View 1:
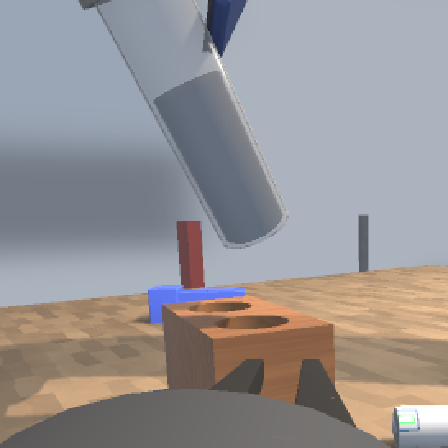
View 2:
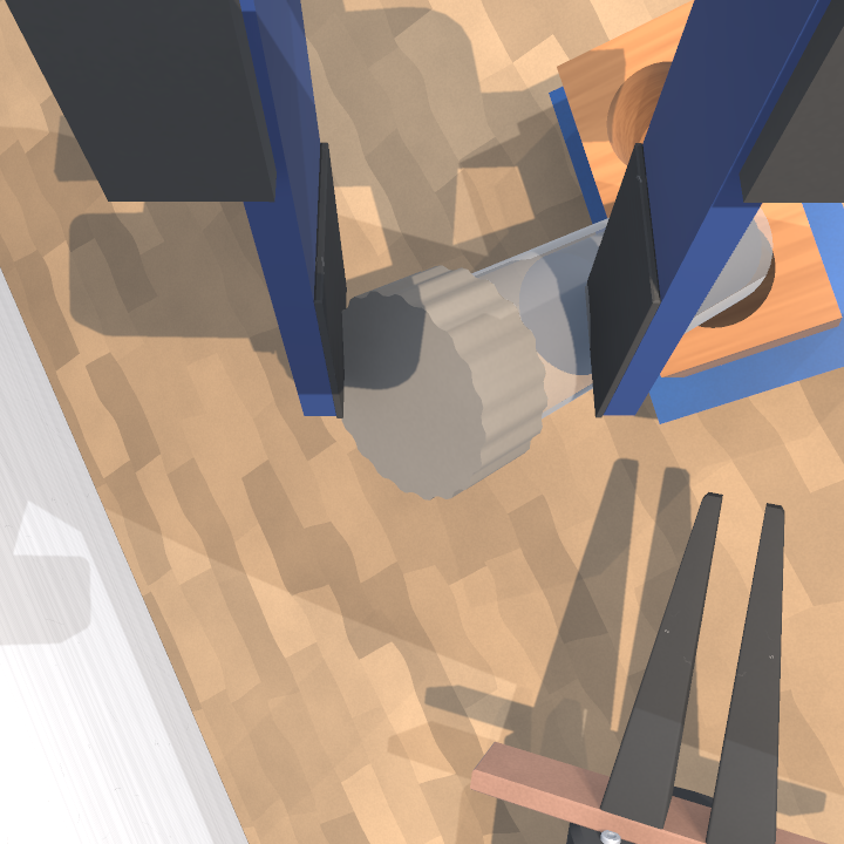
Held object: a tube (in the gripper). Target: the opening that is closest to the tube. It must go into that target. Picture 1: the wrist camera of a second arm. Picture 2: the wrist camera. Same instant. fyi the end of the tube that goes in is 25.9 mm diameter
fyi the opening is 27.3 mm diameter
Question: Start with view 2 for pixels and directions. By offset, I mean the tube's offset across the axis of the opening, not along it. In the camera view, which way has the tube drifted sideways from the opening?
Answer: To the right
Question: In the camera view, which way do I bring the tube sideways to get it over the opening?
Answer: To the left
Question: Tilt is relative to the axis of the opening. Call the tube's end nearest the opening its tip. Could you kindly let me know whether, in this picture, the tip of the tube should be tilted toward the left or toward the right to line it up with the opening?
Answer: The tip should be tilted toward the left.
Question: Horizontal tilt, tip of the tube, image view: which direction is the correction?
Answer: Left
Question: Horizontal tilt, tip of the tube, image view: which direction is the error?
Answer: Right
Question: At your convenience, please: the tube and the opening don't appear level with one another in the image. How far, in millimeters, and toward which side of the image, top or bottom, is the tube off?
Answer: Toward the top, 2 mm
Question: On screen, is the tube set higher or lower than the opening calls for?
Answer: higher
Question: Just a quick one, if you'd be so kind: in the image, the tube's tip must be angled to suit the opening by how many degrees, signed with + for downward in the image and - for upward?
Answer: +20°
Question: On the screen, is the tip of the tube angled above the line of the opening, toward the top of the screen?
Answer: Yes
